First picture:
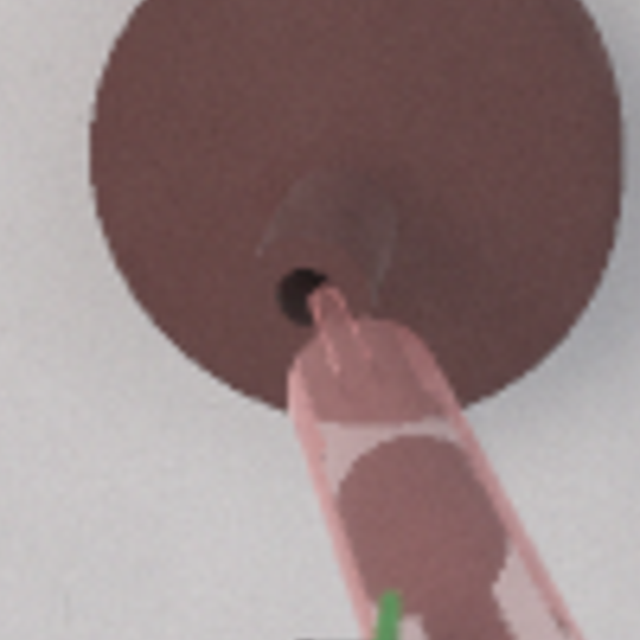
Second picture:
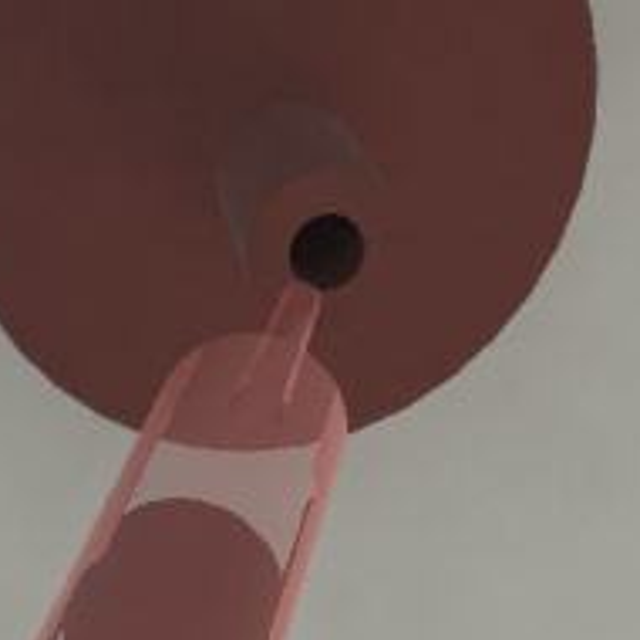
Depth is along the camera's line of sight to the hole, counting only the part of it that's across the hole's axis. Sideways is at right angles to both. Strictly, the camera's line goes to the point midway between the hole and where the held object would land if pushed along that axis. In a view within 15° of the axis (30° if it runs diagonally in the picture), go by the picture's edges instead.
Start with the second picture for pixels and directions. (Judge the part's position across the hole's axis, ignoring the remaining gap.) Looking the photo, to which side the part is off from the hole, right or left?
Left
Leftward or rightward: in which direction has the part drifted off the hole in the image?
Leftward
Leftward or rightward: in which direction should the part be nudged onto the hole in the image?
Rightward
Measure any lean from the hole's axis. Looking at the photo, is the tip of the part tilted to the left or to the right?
To the right.
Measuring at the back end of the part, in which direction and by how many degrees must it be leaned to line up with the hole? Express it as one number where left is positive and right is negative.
-14°
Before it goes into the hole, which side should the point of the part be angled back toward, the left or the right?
It should be angled back toward the left.
